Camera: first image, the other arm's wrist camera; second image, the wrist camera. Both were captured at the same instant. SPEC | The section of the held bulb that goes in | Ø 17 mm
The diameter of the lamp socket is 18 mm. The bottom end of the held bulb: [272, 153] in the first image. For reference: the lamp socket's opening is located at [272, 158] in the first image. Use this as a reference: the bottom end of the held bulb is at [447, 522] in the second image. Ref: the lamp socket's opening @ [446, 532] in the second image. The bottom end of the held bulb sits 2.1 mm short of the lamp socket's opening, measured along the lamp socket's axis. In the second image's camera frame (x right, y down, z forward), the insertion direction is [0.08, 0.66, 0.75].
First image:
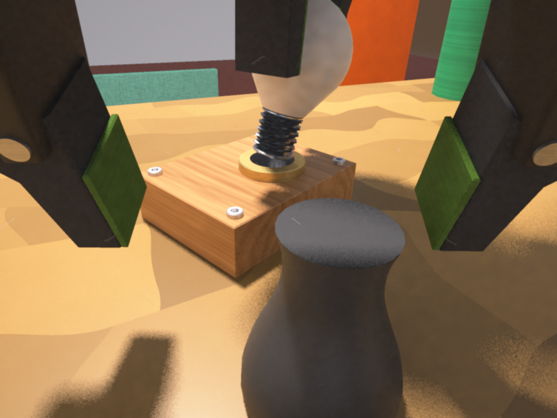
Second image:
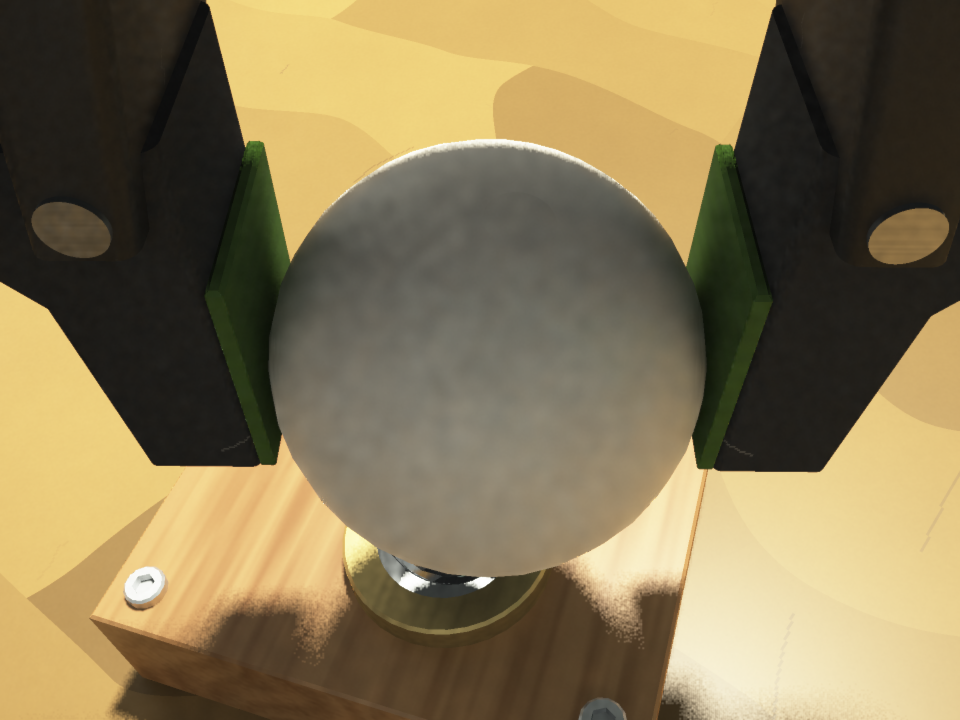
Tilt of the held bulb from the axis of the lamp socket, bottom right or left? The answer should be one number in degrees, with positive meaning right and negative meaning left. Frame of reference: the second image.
-9
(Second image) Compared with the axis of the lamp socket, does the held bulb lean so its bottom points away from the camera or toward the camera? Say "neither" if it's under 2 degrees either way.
away
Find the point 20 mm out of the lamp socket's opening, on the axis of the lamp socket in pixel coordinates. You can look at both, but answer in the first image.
[273, 108]
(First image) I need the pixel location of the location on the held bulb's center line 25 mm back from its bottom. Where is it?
[289, 90]
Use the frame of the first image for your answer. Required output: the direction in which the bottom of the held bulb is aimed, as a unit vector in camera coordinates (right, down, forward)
[-0.26, 0.90, 0.36]
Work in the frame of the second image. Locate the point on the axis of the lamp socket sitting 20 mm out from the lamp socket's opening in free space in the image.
[427, 438]
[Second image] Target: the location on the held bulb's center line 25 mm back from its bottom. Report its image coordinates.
[469, 430]
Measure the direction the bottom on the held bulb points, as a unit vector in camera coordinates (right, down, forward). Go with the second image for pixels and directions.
[-0.12, 0.52, 0.84]
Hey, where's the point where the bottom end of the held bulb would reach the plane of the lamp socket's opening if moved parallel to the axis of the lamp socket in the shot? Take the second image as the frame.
[449, 530]
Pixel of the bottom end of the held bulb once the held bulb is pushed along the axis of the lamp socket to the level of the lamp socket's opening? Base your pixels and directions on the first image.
[272, 158]
